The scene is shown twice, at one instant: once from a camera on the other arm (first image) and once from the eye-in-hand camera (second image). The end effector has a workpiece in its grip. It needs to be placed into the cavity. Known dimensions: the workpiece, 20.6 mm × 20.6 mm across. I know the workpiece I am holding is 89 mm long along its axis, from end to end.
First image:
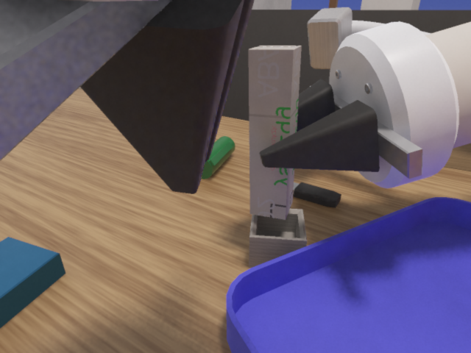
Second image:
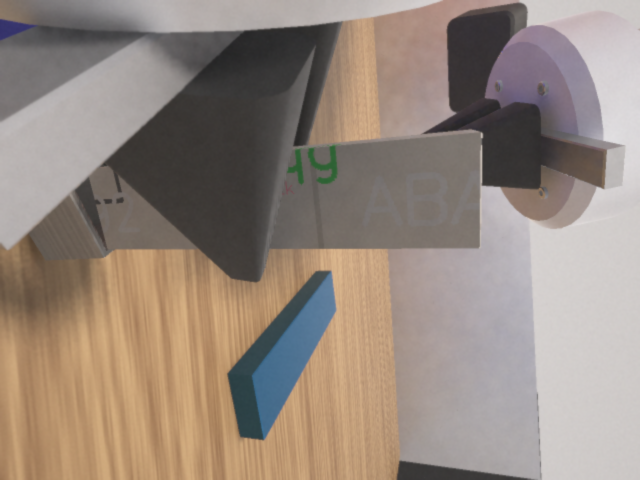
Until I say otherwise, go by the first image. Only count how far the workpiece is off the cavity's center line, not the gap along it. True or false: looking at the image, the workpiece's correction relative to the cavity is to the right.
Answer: True
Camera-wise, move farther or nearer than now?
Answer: Nearer
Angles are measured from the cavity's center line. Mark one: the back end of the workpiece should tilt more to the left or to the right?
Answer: right
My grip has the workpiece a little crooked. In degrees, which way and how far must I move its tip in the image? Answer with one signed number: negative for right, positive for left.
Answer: 2°
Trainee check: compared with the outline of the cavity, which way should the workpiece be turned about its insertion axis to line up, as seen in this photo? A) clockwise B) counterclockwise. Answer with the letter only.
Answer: B
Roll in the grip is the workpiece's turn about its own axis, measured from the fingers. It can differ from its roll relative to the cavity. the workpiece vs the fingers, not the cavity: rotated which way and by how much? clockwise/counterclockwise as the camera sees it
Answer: clockwise, 27°
